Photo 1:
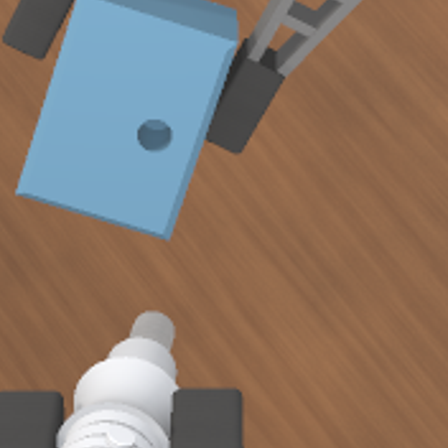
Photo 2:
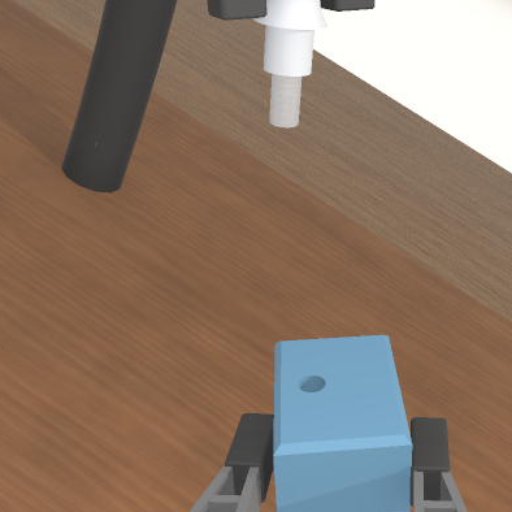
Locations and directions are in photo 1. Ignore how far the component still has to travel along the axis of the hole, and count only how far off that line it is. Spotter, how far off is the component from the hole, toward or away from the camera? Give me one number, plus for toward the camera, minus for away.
-3 mm

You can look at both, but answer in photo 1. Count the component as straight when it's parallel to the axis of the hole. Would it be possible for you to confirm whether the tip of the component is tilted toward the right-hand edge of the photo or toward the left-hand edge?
It is tilted toward the right-hand edge.

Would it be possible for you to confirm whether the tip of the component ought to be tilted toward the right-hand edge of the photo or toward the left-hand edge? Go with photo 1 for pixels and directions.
It ought to be tilted toward the left-hand edge.

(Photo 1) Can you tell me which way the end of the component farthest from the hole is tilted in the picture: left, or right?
Left

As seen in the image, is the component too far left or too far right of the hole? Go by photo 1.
Too far right

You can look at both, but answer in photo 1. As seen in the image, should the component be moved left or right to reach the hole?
Left
